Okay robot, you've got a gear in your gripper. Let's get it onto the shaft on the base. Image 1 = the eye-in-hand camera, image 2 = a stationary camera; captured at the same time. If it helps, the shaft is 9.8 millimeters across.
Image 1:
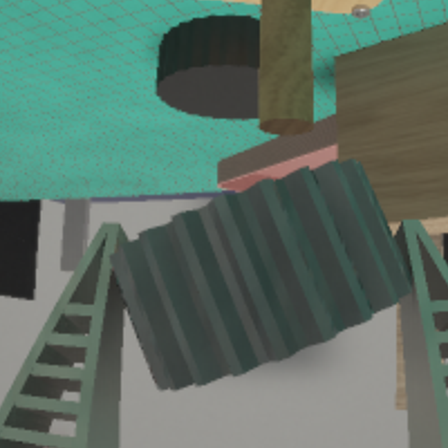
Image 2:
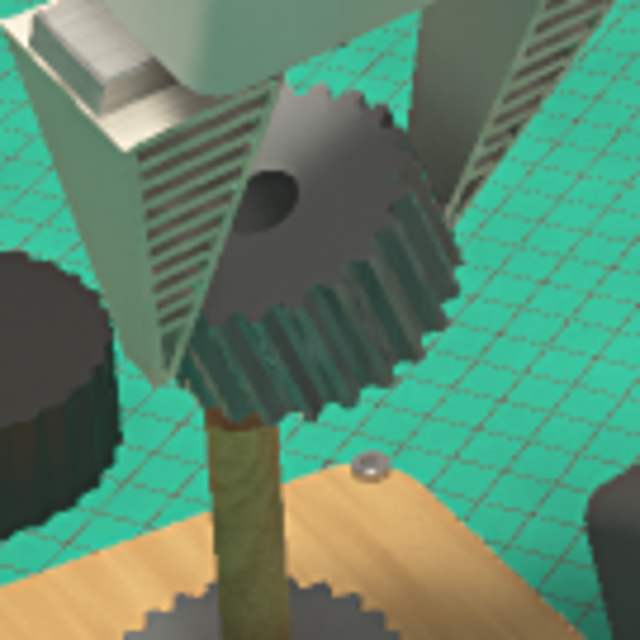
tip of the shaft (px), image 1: (286, 127)
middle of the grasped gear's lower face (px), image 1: (237, 217)
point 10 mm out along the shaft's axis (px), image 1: (285, 183)
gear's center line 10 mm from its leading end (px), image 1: (261, 277)
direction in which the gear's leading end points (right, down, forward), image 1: [-0.37, -0.89, 0.27]
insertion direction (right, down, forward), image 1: [0.01, -0.96, 0.29]
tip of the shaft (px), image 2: (240, 411)
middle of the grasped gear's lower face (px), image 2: (313, 302)
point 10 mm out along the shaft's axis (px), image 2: (236, 347)
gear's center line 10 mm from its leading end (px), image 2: (287, 252)
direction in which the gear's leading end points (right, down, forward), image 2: [0.31, 0.65, 0.69]
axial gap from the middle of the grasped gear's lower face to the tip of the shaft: 16.8 mm
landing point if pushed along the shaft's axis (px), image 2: (319, 409)
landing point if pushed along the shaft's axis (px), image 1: (239, 113)
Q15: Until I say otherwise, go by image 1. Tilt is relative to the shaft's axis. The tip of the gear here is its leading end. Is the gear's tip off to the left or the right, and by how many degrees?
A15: The left, 23°
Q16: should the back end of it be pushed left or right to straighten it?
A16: left
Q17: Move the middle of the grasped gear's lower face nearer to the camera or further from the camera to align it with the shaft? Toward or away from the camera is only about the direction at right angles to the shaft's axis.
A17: further
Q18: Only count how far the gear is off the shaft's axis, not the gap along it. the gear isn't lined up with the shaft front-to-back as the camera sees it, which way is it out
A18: forward, toward the camera
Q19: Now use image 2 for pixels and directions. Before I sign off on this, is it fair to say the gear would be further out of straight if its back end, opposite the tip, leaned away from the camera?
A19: No
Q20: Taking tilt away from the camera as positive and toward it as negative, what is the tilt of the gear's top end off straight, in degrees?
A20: -14°
